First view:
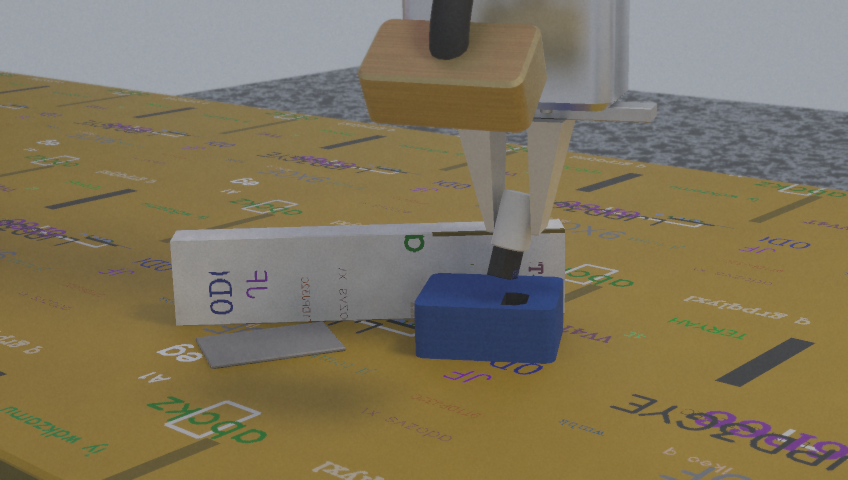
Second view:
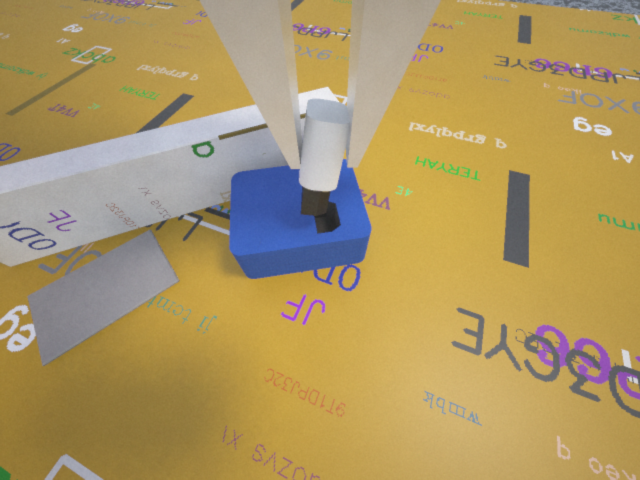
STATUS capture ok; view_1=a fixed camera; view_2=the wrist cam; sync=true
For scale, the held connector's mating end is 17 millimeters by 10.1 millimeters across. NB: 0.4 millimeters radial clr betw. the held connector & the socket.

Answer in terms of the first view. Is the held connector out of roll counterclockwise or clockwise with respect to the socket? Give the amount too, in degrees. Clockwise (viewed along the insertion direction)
Clockwise, 9 degrees
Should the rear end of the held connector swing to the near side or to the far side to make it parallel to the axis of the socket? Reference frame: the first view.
Near side
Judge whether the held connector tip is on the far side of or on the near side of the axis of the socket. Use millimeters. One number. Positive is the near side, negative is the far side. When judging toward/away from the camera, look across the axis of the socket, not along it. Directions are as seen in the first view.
-1
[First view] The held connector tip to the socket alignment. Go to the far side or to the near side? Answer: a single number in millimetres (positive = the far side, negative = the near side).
-1
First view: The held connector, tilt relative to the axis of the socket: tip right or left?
Left
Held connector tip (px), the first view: (503, 276)
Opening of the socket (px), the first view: (515, 298)
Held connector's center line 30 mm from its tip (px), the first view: (518, 208)
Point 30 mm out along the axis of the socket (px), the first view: (515, 231)
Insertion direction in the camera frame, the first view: [0.02, 0.97, 0.26]
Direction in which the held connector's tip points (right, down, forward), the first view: [-0.22, 0.97, 0.08]
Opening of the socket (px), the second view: (326, 215)
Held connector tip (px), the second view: (313, 203)
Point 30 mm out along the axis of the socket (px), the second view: (325, 163)
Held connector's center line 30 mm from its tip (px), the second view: (325, 130)
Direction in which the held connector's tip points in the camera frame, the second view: [-0.15, 0.71, 0.69]
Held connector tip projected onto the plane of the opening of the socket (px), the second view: (314, 217)
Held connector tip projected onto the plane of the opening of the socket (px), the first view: (503, 298)
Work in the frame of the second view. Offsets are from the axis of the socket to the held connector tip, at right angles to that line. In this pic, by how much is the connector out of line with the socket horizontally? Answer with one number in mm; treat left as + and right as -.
+5 mm
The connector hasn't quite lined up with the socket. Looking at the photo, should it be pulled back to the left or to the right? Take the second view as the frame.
It should be pulled back to the right.
